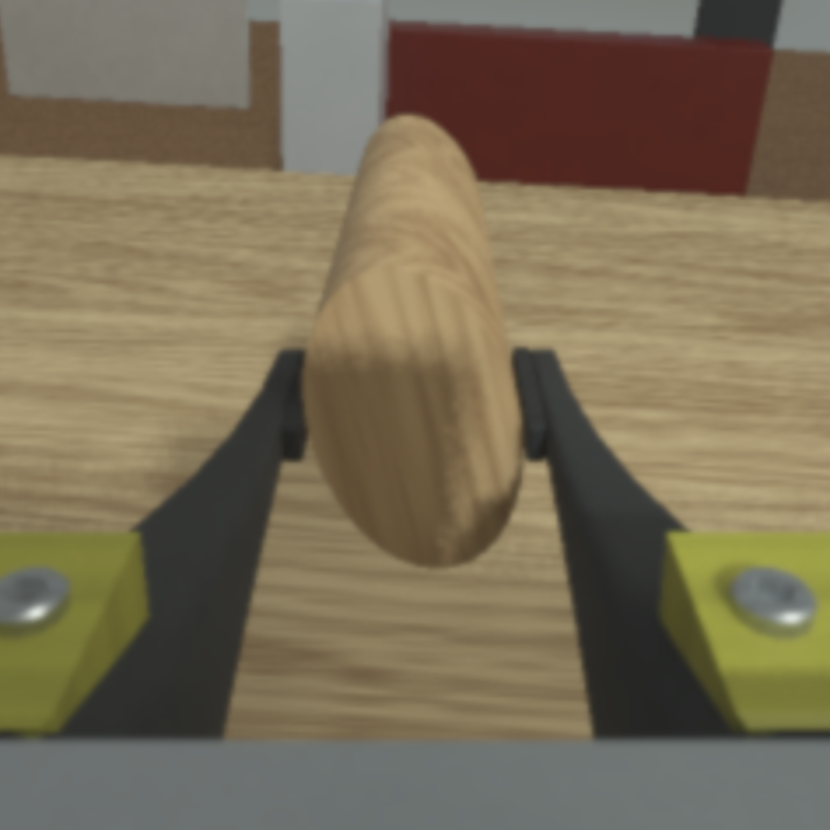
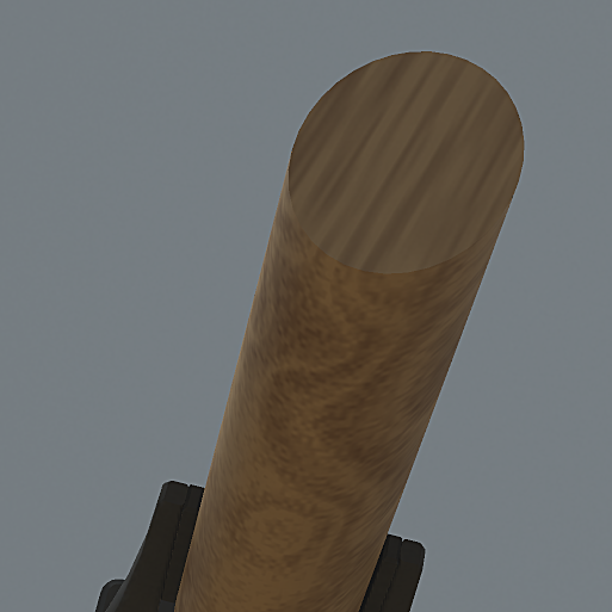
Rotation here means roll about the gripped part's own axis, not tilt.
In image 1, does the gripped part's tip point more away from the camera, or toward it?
Away
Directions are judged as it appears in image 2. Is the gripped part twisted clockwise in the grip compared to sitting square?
Yes
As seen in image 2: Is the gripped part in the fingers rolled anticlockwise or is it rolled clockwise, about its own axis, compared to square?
Clockwise
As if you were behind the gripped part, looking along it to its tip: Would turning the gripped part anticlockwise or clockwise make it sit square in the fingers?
Clockwise
